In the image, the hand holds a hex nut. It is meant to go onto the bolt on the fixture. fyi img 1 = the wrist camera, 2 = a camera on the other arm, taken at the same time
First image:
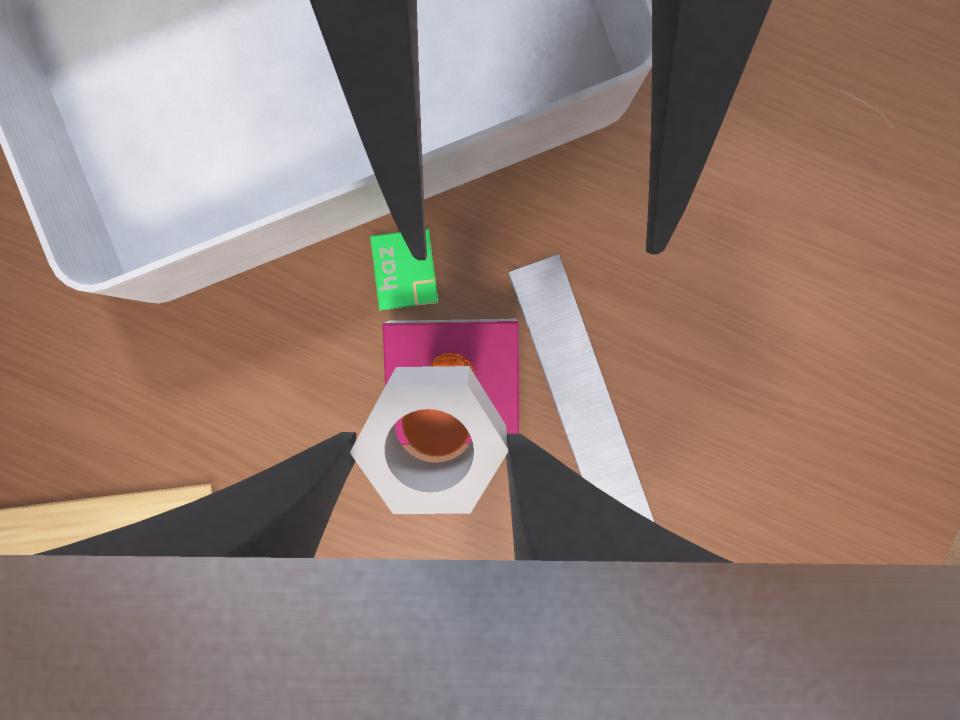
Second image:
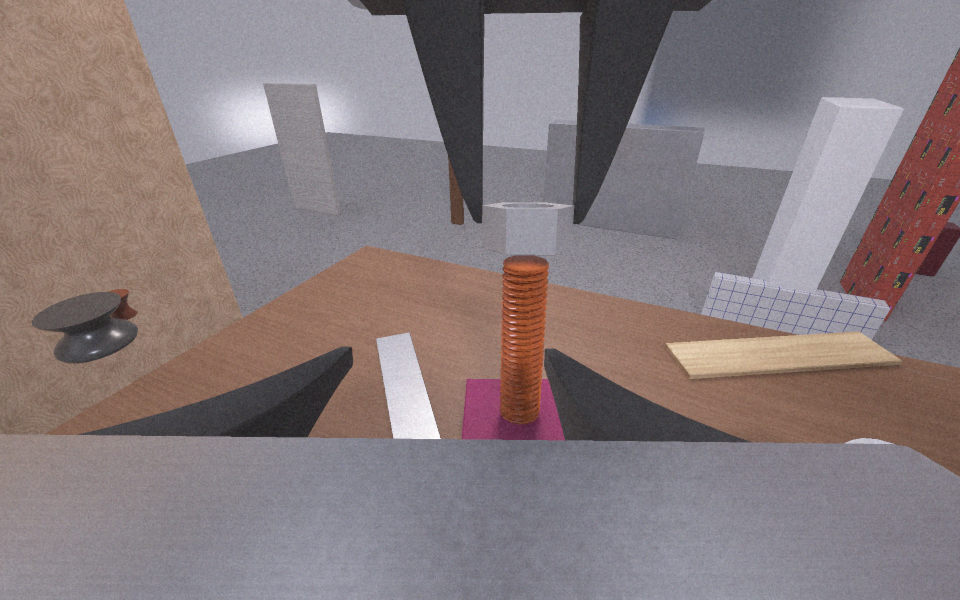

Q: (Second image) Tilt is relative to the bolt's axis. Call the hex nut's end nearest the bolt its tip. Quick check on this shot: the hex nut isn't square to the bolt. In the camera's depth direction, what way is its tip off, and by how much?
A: Toward the camera, 6°

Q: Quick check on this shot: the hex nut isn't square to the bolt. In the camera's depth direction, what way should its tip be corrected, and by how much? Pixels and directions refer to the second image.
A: Away from the camera, 6°

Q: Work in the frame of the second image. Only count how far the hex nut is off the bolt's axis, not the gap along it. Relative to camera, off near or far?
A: Near

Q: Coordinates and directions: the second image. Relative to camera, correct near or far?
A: Far

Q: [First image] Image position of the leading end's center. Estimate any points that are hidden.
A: x=434, y=425

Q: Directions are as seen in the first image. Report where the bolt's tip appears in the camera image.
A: x=436, y=423

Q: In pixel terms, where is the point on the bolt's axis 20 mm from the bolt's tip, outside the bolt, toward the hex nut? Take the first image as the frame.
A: x=430, y=443

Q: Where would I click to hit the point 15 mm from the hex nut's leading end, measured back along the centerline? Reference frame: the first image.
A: x=429, y=448

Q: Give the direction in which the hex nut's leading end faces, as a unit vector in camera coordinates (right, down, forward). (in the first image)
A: [0.01, -0.26, 0.97]

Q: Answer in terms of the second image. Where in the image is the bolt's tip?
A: x=525, y=261

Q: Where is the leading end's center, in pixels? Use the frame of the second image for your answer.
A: x=526, y=247

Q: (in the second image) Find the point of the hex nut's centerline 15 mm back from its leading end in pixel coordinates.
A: x=527, y=210

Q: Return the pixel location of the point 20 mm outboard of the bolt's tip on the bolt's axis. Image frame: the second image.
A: x=527, y=213

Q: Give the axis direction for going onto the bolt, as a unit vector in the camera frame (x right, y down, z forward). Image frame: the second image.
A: [0.01, 0.91, 0.40]

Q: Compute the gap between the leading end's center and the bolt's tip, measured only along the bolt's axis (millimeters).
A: 6.2 mm

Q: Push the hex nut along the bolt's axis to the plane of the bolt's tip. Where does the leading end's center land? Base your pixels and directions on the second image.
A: x=525, y=262

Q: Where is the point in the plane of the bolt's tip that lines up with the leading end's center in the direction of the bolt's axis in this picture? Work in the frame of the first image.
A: x=436, y=419

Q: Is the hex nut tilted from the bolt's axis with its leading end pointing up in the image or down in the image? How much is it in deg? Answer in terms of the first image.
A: up, 6 deg
